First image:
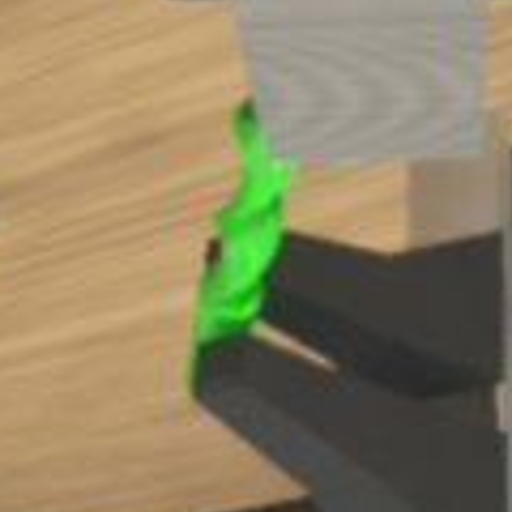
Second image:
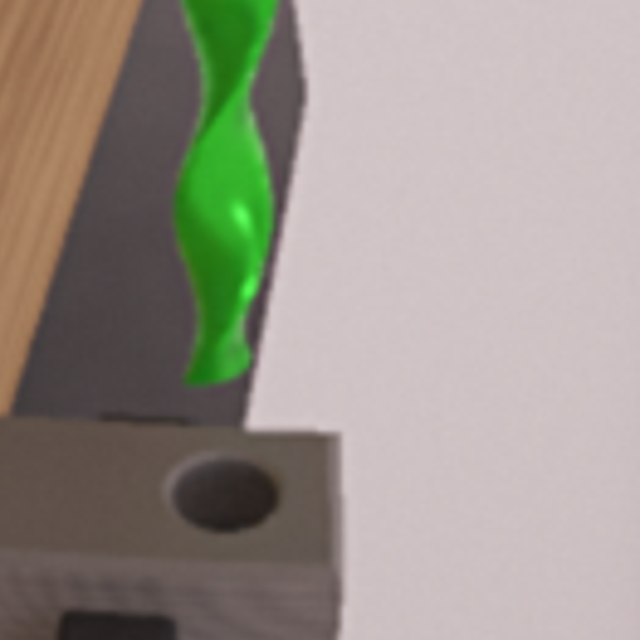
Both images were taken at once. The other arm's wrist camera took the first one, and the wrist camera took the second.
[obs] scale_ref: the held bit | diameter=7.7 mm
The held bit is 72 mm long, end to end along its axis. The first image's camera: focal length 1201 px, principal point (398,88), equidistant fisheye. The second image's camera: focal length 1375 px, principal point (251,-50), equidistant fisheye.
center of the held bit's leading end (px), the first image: (274,100)
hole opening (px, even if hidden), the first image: (372,74)
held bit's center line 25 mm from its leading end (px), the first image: (244,229)
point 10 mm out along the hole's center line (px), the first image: (377,136)
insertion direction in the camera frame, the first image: [-0.03, -0.56, -0.83]
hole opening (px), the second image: (225,490)
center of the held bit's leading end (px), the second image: (217,369)
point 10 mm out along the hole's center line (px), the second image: (225,396)
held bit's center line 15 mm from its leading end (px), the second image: (222,197)
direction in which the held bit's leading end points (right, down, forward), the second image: [-0.03, 0.99, 0.14]
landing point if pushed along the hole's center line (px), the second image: (217,414)
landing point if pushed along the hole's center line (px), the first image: (267,67)
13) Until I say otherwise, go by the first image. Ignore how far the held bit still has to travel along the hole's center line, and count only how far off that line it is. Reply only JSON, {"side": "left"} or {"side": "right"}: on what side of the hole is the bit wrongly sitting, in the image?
{"side": "left"}
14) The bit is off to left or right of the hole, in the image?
Left
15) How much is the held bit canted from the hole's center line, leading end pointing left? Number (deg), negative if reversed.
-14
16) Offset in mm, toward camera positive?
-2 mm
